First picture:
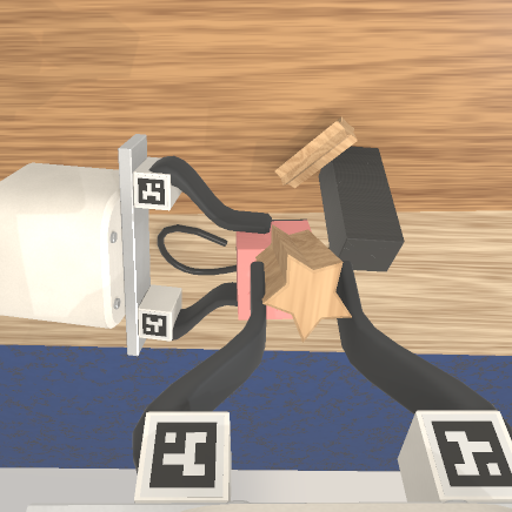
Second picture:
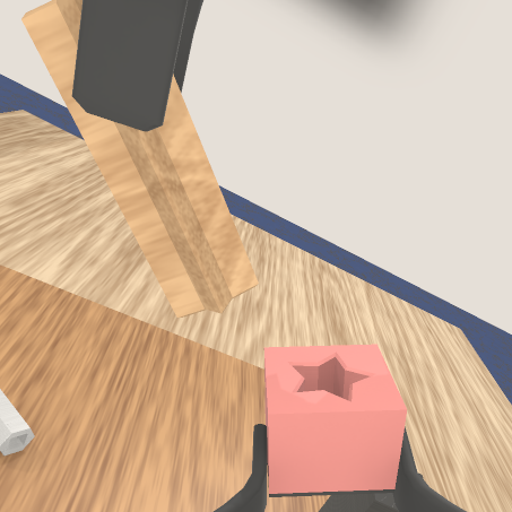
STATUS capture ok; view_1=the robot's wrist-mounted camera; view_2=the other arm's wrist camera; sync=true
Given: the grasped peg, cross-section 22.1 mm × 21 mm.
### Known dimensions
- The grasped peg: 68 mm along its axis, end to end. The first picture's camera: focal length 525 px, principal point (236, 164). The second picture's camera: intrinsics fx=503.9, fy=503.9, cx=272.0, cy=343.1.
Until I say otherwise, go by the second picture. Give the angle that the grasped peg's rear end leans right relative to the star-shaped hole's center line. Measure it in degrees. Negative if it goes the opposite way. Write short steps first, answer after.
Tip at (217, 297)
30 mm back along its center line: (165, 185)
If it were straight, that would be at (209, 176)
The difference has a component of 43.6 px left
At about 4.4 px/mm, that's 43.6 / 4.4 = 9.9 mm
Its rear end leans asin(9.9 / 30) = 19° that way, so its tip points right
Final answer: -19
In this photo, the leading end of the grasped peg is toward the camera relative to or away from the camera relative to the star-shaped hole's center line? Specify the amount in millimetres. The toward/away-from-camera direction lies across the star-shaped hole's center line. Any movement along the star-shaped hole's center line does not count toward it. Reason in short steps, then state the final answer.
The second picture: tip at (217, 297), star-shaped hole at (328, 375)
The first picture: tip at (286, 251), star-shaped hole at (276, 284)
Let g be the gap along the axis, d the offset away from the second picture's camera, and s the offset to the right in the second picture
s ≈ -29.6 mm
In the second picture it looks 18.1 mm out along the axis: 0.84 g + 0.54 d + 0.07 s = 18.1
In the first picture it looks 5.6 mm across the axis (right is positive): 0.98 d - 0.21 s = 5.6
Solving: g = 24.4 mm, d = -0.6 mm
Final answer: toward, 0.6 mm
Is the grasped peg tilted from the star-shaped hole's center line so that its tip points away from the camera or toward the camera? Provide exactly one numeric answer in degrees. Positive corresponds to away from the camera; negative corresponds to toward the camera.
3
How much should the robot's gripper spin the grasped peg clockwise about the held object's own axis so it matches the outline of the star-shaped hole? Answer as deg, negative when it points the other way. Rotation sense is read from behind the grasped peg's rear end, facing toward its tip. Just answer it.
-9
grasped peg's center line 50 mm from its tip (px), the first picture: (301, 280)
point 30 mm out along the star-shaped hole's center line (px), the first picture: (284, 327)
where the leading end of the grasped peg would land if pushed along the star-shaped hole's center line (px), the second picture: (222, 377)
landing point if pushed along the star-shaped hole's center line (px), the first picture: (279, 223)
